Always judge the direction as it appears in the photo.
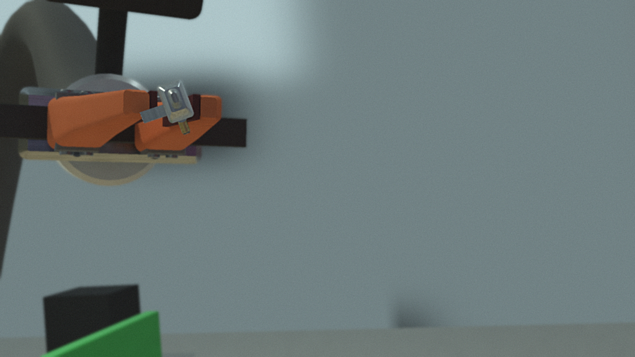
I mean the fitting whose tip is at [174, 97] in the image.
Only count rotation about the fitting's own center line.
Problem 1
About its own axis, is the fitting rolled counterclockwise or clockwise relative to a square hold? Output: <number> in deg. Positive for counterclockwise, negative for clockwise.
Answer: 22.0

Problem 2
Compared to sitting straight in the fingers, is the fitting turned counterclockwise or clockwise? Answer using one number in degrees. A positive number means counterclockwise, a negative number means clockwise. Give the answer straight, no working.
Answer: 22.0
